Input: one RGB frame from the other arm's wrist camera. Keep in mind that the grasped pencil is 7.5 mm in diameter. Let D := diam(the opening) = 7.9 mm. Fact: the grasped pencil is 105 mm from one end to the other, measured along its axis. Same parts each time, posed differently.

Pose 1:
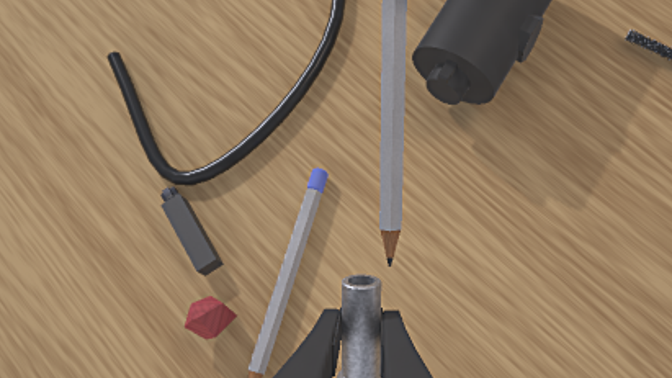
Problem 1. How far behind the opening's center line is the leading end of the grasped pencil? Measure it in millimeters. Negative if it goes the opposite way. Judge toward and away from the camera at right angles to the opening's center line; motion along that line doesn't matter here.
7

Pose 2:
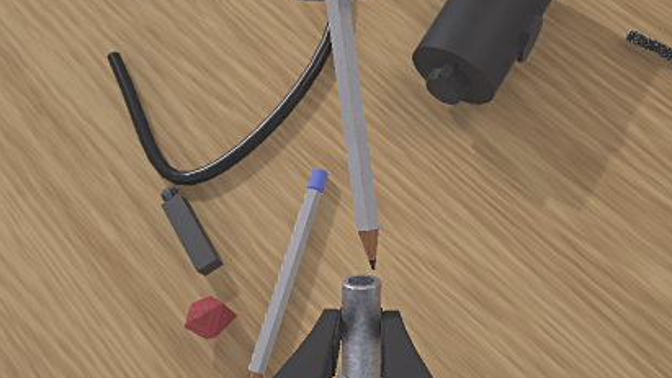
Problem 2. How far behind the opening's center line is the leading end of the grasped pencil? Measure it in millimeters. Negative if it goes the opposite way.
3

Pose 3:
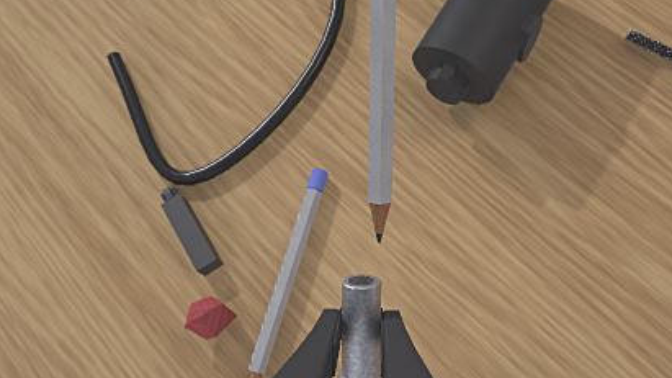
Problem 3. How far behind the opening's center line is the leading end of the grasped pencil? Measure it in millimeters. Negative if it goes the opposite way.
-1

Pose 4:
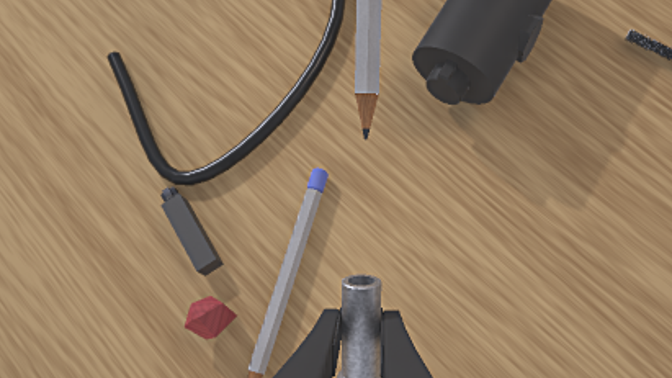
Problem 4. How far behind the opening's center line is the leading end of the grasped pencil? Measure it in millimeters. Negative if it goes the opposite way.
1

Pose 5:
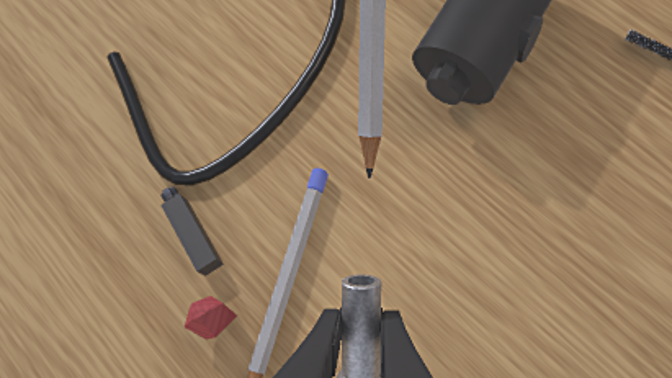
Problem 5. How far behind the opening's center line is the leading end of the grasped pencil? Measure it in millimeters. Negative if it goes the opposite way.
3

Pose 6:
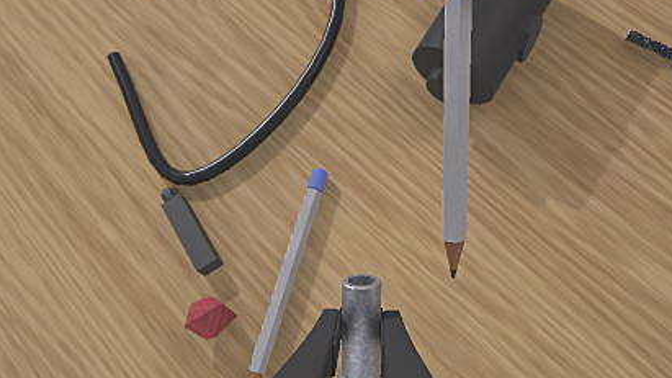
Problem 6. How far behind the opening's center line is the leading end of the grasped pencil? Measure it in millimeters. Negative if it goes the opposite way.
5

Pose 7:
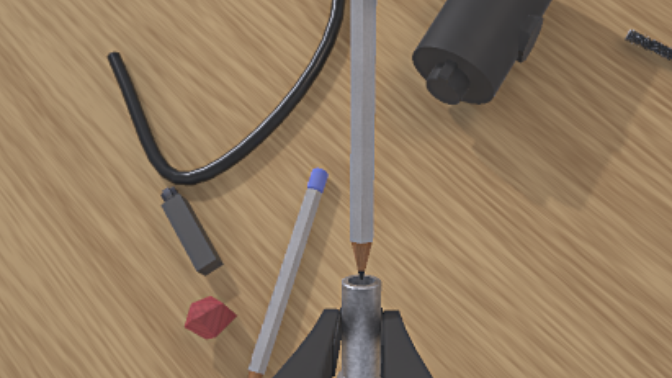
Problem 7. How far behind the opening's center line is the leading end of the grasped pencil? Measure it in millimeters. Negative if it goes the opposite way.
0

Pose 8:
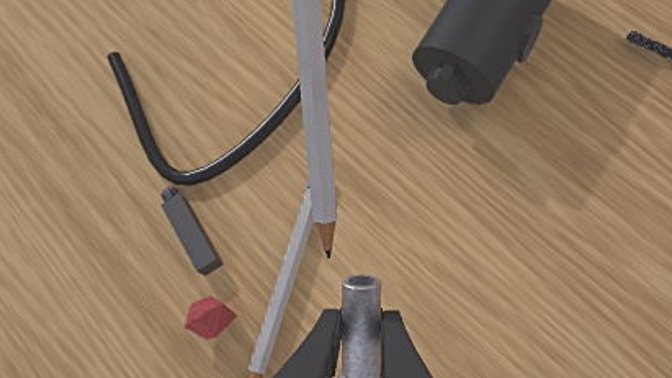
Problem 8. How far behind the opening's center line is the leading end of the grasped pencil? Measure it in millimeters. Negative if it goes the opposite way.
-1
